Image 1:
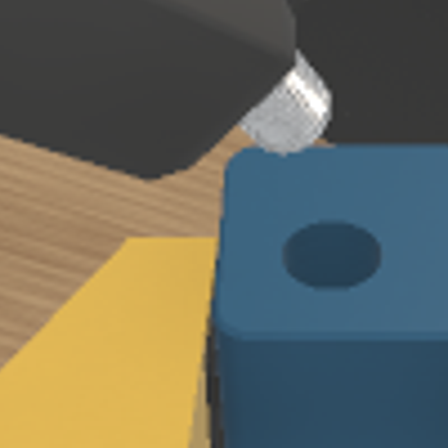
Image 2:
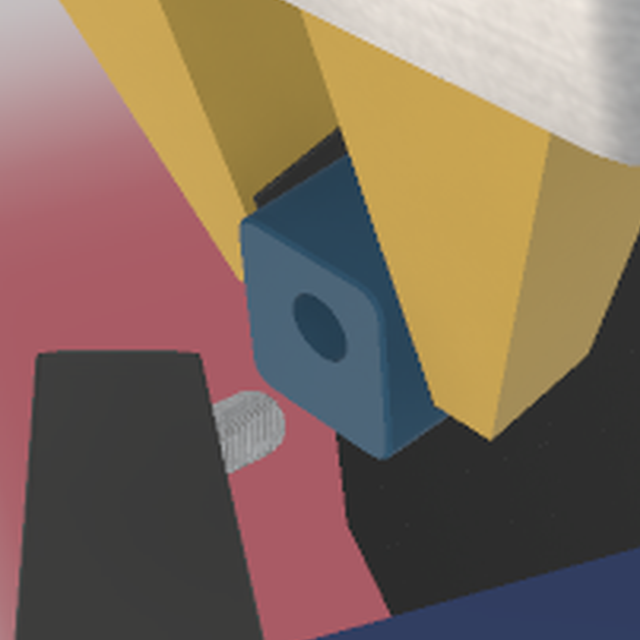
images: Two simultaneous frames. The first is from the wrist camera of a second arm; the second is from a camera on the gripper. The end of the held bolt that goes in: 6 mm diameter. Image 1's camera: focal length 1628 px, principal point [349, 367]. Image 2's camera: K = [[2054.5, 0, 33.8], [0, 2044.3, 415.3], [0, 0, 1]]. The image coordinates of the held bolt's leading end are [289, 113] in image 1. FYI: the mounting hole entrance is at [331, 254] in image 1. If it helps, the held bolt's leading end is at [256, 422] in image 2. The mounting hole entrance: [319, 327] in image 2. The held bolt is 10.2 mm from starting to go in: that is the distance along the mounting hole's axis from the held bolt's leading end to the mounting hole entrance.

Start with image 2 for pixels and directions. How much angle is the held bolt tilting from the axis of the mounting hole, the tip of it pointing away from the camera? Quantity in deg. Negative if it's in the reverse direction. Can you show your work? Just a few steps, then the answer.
If it were straight, the held bolt would be seen about 64° from end-on
It's seen about 32° from end-on
Its back end leans 64 - 32 = 32° towards the camera, so its tip points away from the camera
Answer: 32
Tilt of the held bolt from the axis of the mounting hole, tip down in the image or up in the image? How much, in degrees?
5 deg down
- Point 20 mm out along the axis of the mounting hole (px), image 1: [329, 12]
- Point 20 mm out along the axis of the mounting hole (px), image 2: [145, 442]
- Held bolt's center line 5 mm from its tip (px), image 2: [228, 435]
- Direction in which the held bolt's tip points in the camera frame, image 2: [0.56, -0.23, 0.80]
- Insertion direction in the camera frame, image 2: [0.79, -0.50, 0.36]
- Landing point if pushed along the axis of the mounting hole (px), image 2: [343, 364]
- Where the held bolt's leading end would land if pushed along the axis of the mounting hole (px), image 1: [293, 229]
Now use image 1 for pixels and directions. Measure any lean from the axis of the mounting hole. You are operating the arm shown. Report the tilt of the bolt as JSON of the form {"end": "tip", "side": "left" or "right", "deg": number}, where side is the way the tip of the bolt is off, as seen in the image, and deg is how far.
{"end": "tip", "side": "right", "deg": 18}
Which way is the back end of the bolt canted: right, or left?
It's canted left.
